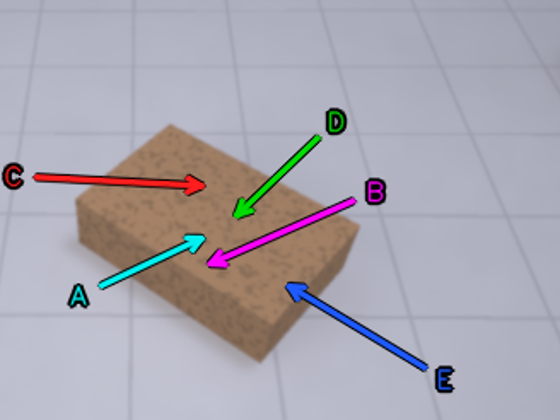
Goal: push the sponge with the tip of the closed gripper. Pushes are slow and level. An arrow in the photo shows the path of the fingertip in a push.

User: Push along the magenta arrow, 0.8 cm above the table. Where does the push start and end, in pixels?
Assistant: From [352, 200] to [210, 263]

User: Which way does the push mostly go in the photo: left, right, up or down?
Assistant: left

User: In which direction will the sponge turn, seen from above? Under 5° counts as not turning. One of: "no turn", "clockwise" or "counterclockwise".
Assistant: clockwise
